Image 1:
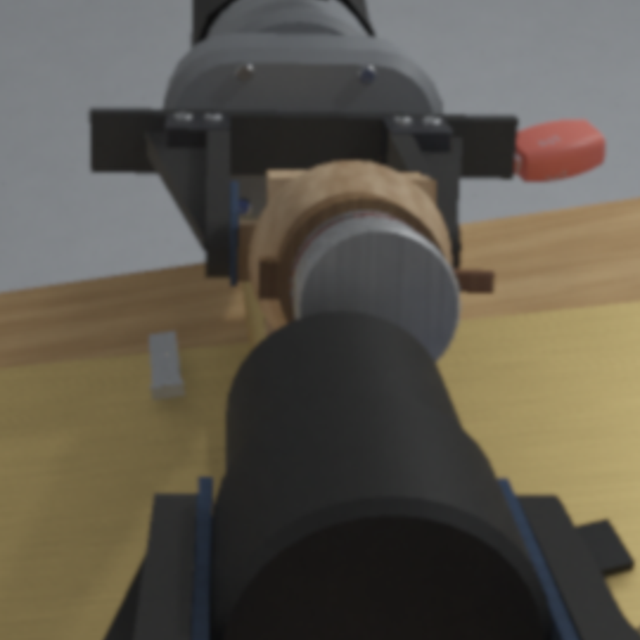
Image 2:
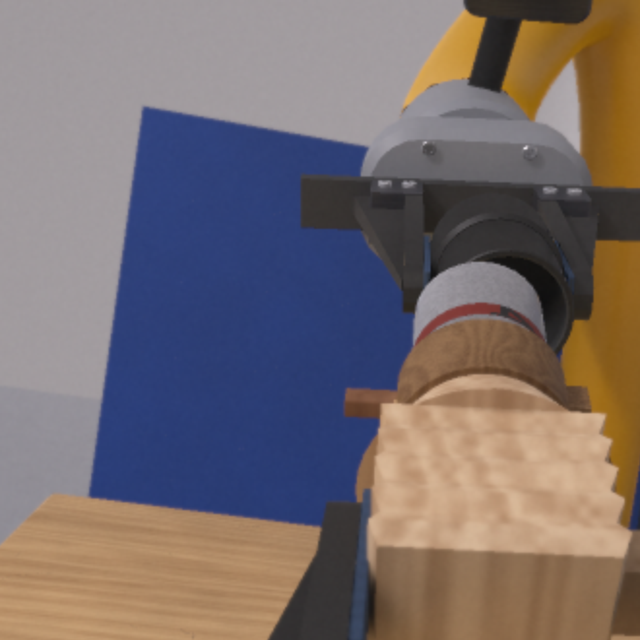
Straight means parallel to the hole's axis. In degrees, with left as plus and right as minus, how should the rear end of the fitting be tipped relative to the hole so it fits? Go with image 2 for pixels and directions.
-4°

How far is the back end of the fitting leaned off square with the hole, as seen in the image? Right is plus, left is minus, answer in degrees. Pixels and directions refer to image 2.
-4°

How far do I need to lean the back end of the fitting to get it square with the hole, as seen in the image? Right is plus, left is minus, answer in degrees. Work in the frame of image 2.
4°

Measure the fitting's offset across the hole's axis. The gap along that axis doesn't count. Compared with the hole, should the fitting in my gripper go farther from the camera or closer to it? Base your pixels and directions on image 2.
It should go farther from the camera.

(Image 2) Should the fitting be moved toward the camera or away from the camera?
away from the camera

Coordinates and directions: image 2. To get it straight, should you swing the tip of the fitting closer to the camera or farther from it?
farther

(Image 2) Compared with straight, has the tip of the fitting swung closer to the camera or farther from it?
closer

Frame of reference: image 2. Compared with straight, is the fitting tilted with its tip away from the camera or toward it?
It's tilted with its tip toward the camera.

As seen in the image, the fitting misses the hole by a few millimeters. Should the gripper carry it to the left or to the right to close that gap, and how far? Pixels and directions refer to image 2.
To the right, 5.9 mm

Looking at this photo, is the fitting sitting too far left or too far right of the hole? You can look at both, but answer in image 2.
It's sitting too far left.

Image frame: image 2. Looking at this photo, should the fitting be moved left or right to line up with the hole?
It should be moved right.
